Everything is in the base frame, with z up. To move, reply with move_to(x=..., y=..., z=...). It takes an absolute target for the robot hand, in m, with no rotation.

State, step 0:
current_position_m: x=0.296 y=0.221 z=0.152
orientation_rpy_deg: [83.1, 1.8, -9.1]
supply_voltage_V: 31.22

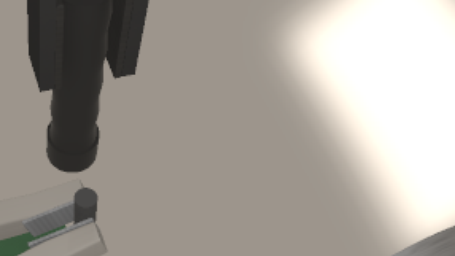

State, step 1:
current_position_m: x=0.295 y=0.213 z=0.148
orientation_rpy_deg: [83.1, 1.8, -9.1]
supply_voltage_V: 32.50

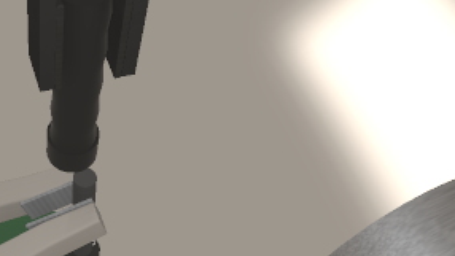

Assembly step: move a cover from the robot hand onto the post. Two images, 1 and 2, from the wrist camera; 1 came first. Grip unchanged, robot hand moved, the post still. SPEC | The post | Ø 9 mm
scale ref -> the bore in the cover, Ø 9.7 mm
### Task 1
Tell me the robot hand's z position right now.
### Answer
0.148
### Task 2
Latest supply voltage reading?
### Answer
32.50 V
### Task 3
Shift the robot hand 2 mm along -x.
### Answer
move_to(x=0.293, y=0.213, z=0.148)
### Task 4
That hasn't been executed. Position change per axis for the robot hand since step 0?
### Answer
x=-0.001 y=-0.008 z=-0.004
